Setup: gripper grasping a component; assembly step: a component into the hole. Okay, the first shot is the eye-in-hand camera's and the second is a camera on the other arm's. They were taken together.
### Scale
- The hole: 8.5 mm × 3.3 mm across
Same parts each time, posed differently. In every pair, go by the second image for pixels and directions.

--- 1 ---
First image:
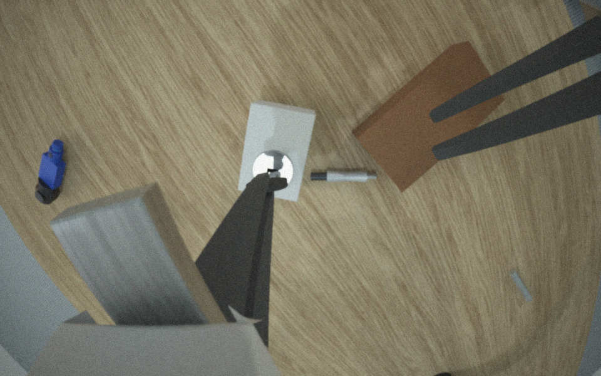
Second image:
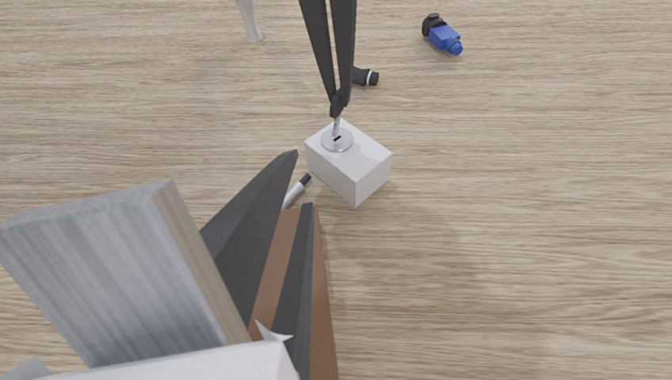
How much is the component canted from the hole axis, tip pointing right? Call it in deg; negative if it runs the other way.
-7
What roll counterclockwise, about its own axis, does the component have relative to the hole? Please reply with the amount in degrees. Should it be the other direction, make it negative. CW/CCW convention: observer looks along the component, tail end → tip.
18
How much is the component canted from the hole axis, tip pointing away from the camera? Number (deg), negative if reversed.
2
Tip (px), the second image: x=334, y=136
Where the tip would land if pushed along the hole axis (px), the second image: x=334, y=140
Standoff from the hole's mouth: 6 mm

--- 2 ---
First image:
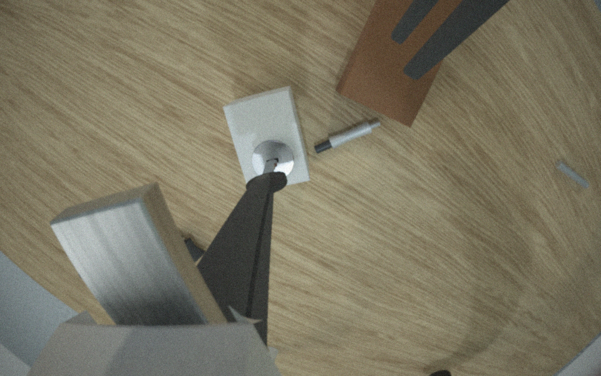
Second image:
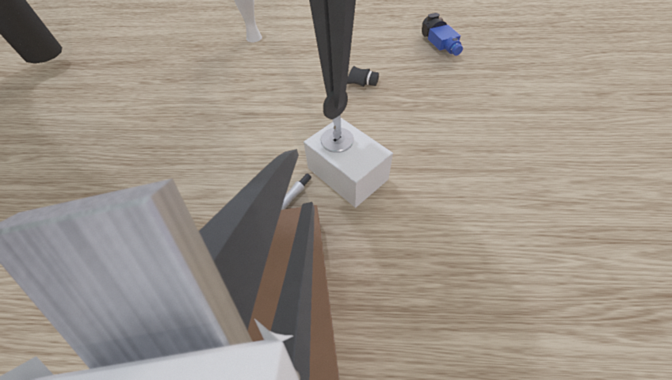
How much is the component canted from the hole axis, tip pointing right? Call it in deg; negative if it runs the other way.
0
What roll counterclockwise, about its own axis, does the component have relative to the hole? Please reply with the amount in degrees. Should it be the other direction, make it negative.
0
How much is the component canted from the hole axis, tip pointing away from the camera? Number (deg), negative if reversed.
0
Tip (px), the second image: x=337, y=138
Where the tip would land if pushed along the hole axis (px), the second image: x=337, y=138
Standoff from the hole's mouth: 0 mm

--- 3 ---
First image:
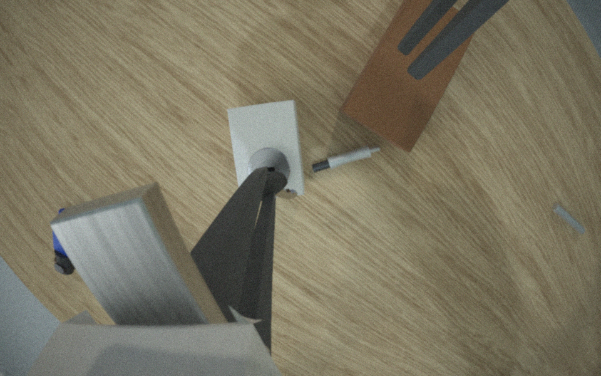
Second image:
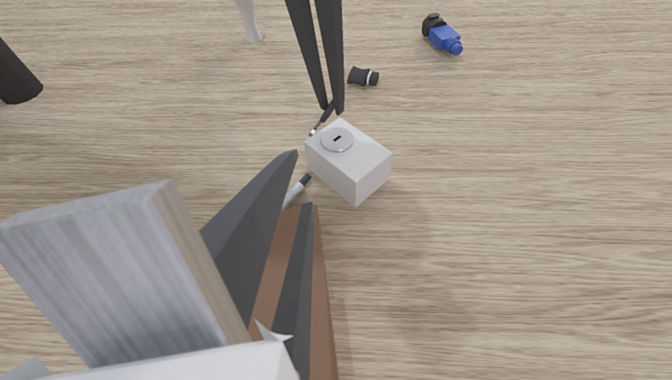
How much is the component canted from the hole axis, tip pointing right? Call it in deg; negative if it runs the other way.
-32
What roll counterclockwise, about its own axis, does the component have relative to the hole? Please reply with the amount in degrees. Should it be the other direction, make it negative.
30
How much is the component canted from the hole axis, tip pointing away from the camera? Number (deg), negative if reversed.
8
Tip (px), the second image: x=309, y=135
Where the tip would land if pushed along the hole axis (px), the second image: x=309, y=136
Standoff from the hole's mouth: 1 mm

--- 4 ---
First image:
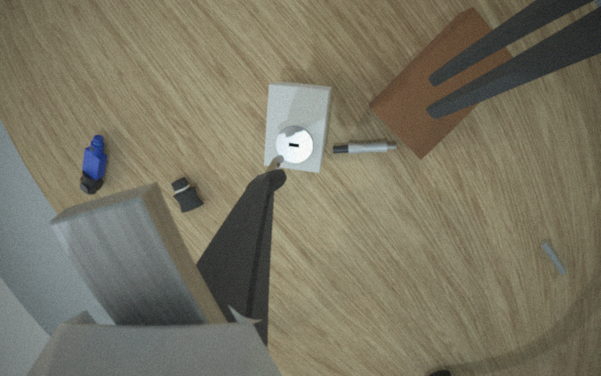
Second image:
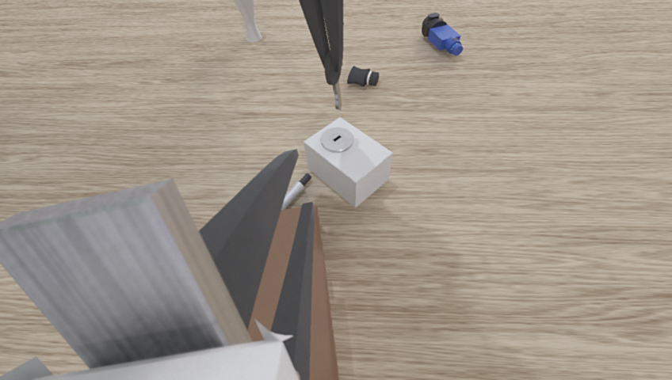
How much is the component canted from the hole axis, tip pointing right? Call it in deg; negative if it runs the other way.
4
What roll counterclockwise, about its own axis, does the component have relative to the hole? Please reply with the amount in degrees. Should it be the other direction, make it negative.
27
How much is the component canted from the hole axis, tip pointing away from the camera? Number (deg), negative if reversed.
-4
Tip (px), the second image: x=338, y=109
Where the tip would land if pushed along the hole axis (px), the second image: x=339, y=135
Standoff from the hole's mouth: 29 mm

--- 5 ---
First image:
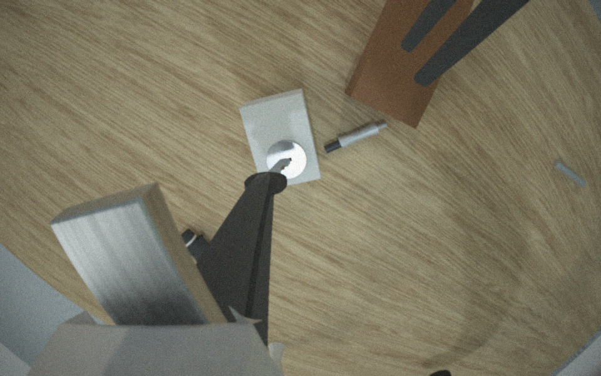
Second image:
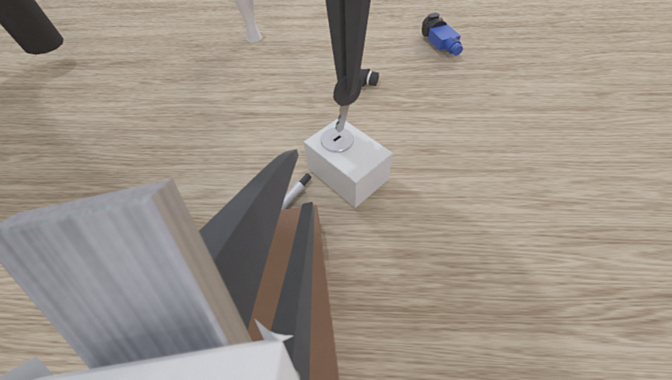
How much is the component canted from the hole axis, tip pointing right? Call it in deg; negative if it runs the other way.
-13
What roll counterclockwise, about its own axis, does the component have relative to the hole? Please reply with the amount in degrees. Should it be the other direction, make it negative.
-11
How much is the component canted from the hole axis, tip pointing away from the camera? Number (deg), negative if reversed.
-10
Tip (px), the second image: x=338, y=131
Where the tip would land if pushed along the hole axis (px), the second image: x=338, y=142
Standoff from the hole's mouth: 13 mm
